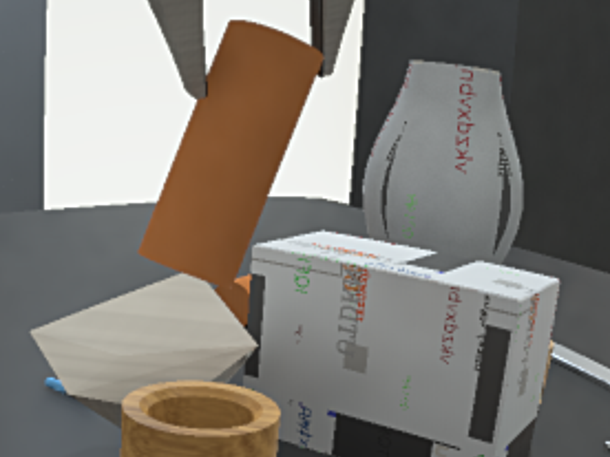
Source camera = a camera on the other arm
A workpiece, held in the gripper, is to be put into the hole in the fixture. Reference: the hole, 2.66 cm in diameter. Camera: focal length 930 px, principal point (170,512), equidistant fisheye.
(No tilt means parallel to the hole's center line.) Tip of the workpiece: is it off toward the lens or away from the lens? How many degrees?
Toward the lens, 9°

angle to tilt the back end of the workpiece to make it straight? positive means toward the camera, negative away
+9°

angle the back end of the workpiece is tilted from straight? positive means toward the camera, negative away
-9°

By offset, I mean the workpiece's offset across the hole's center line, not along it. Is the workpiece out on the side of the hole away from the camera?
Yes

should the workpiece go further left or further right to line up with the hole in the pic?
further right

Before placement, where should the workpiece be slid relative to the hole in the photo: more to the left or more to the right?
It should be slid more to the right.

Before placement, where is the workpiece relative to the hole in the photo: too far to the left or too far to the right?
It's too far to the left.

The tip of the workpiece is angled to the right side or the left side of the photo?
It is angled to the left side.
